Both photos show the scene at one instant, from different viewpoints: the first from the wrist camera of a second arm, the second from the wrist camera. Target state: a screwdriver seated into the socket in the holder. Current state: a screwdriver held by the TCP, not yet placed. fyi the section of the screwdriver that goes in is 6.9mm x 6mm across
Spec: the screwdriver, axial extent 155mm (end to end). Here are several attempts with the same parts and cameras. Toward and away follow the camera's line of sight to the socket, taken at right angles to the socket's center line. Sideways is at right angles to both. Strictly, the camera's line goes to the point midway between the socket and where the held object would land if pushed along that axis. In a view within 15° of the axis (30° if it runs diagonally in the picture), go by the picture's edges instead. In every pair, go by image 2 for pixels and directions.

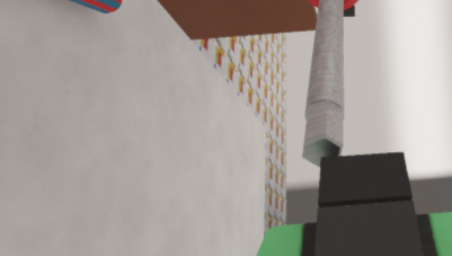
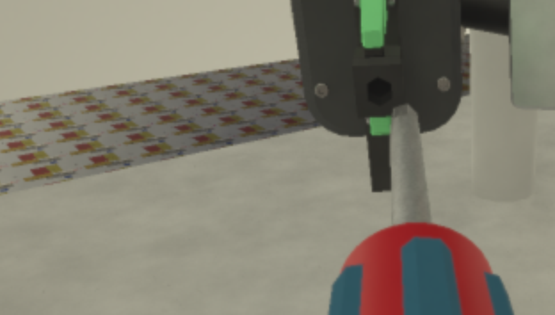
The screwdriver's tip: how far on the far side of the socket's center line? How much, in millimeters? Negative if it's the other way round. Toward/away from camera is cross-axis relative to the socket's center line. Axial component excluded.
5.9
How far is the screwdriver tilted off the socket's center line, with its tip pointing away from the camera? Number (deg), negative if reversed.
0

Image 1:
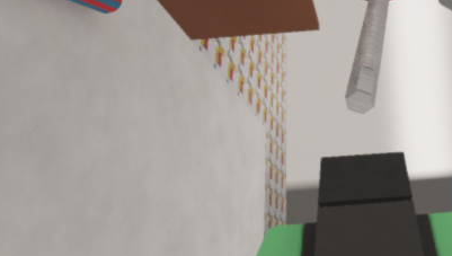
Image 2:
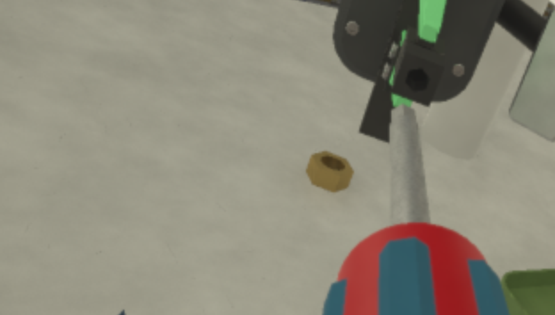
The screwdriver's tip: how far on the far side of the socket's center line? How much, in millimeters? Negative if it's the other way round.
-0.7
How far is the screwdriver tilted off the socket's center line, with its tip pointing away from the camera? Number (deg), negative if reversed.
8

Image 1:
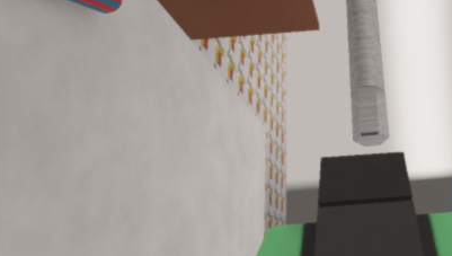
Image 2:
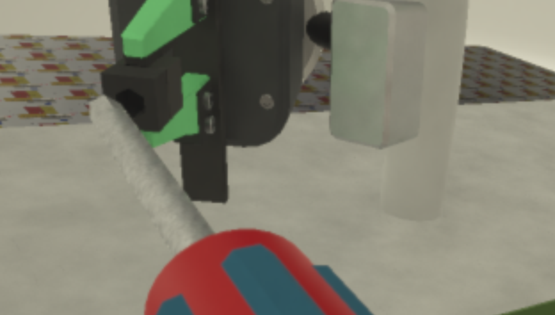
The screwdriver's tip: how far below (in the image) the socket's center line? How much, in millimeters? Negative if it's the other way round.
-2.0
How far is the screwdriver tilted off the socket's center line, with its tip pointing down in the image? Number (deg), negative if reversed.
-4

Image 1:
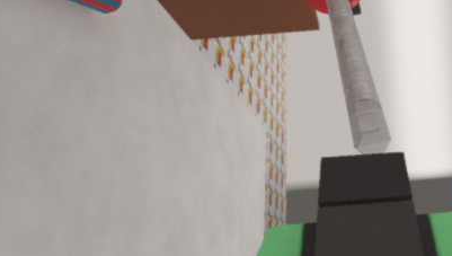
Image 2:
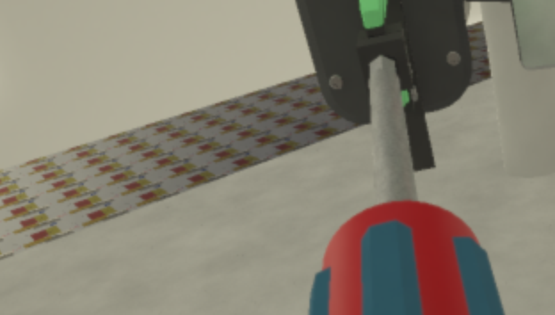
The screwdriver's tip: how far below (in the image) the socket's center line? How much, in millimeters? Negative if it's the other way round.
-2.0
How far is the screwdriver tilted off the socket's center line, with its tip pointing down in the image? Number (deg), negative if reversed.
-5

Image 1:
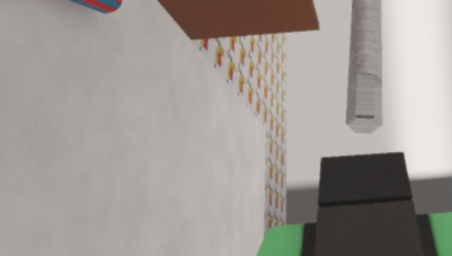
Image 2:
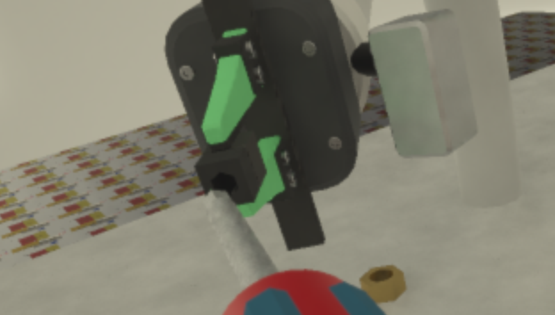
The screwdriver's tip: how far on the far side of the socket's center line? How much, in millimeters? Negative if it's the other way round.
-1.2
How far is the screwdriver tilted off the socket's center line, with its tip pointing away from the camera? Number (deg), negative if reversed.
18

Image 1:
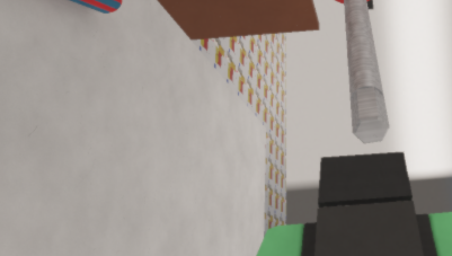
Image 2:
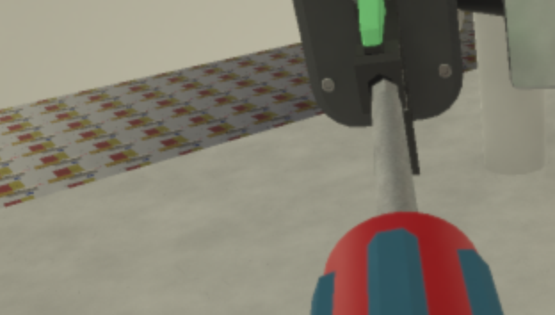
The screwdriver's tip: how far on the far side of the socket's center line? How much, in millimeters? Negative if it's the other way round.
-2.0
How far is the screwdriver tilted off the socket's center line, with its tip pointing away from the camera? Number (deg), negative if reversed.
-1
